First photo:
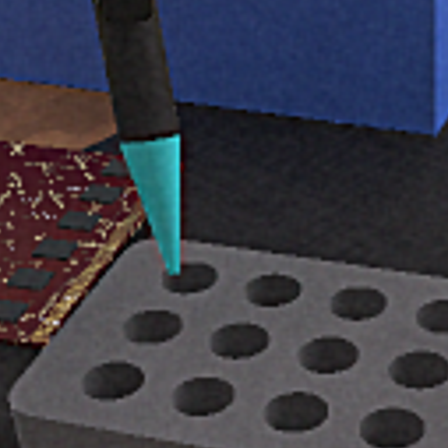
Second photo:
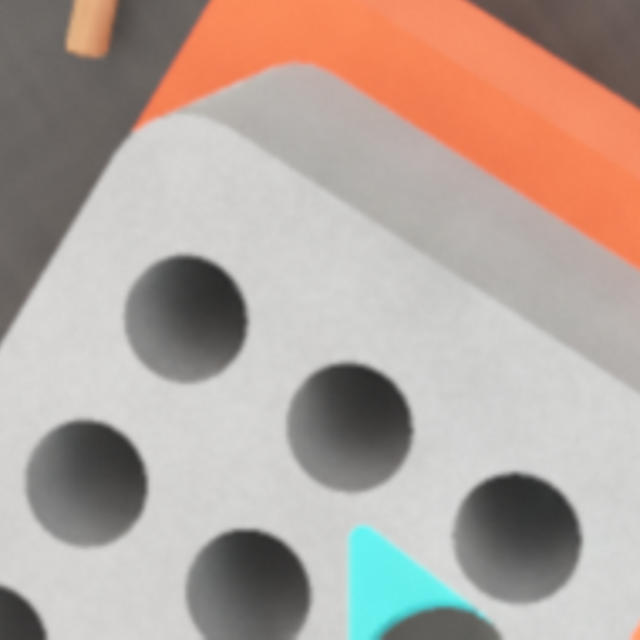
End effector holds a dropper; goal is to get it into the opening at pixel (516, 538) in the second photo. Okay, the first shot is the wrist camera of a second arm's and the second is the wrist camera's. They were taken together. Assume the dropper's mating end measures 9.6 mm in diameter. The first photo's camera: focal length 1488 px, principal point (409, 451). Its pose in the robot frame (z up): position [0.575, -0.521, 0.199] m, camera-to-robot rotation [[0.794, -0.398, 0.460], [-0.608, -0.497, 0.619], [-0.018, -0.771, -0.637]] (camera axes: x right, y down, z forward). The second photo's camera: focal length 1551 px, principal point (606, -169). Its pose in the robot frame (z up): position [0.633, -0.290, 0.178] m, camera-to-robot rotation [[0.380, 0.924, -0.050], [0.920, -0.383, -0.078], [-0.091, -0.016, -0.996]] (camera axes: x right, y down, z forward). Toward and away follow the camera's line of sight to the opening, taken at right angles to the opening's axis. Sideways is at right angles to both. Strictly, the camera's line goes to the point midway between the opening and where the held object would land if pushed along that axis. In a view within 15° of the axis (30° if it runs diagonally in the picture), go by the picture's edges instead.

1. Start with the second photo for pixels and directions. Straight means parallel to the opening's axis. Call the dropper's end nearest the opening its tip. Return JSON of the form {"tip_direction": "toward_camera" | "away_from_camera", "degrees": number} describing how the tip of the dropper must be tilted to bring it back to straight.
{"tip_direction": "toward_camera", "degrees": 12}
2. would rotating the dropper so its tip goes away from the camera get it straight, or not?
no
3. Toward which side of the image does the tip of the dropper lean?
Left
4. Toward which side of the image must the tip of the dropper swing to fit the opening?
Right
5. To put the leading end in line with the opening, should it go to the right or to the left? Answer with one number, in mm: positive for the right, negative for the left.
10.4
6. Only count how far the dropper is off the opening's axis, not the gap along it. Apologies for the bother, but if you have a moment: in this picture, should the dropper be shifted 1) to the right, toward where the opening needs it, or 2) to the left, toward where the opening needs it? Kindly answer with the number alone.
1
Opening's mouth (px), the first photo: (188, 277)
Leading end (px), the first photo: (174, 273)
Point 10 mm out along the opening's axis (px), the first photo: (182, 226)
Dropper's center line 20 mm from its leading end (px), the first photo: (151, 148)
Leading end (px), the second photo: (361, 538)
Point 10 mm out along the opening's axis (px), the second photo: (495, 601)
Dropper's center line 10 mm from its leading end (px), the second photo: (390, 599)
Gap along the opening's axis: 7.6 mm
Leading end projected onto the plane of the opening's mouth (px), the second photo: (386, 494)
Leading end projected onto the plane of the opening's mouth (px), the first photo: (180, 312)
